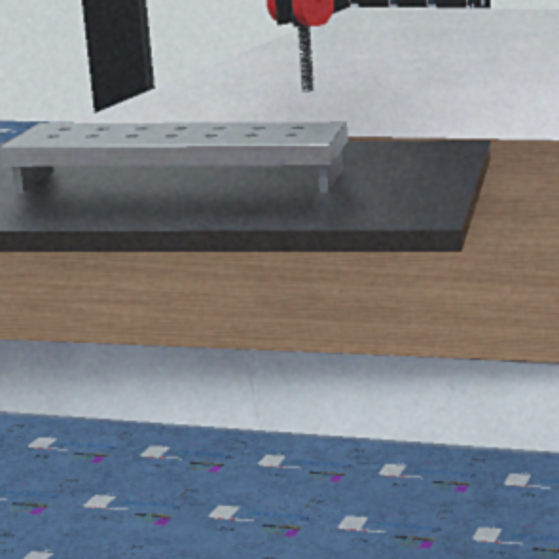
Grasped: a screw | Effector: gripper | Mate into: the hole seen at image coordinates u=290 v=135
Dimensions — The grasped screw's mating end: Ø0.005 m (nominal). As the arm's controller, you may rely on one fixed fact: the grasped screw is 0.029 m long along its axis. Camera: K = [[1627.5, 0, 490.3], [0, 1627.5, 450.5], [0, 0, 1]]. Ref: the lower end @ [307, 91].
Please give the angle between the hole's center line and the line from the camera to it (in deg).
79
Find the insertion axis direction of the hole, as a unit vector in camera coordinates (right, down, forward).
[0.02, 0.92, 0.38]
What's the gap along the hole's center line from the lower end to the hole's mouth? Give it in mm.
17.2 mm
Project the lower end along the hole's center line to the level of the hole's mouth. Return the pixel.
[310, 138]
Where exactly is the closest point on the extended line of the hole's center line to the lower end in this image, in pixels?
[287, 88]
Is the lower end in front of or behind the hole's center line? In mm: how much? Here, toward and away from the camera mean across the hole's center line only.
Unclear from this view: somewhere between 10.0 mm in front and 5.0 mm behind. I'd look again from closer, or from another side.
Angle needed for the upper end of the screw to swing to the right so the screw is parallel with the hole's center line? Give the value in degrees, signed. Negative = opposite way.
0
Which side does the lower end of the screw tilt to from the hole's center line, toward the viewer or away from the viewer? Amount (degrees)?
Hard to tell from this view: somewhere between 27° toward and 6° away. A closer look or another angle would help.
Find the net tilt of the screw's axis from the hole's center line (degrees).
0
